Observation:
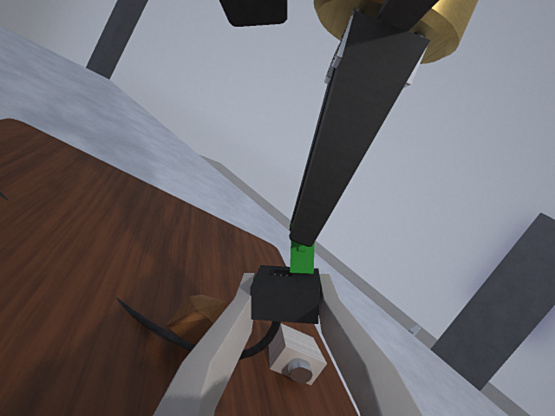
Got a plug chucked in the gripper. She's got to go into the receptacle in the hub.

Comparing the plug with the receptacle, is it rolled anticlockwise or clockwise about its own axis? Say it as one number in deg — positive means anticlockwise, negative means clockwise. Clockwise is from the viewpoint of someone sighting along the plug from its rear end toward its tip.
1
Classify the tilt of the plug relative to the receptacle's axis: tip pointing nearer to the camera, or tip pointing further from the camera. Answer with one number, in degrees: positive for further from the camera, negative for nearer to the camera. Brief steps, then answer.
Tip at (301, 272)
10 mm back along its center line: (302, 252)
If it were straight, that would be at (302, 253)
The difference has a component of 1.1 px further from the camera
At about 0.56 px/mm, that's 1.1 / 0.56 = 2.0 mm
Its rear end leans asin(2.0 / 10) = 12° that way, so its tip points nearer to the camera
Answer: -12
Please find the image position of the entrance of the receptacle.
(280, 272)
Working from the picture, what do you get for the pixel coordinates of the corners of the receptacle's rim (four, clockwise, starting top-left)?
(269, 269), (293, 270), (292, 276), (267, 275)
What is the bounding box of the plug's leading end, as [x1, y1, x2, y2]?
[289, 270, 313, 274]
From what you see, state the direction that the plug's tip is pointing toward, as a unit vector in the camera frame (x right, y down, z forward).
[-0.04, 1.00, -0.04]
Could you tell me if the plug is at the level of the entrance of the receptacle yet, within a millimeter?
yes
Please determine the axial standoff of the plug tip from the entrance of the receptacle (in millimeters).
0.9 mm
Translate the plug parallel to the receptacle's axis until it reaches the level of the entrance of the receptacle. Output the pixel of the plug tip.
(301, 273)
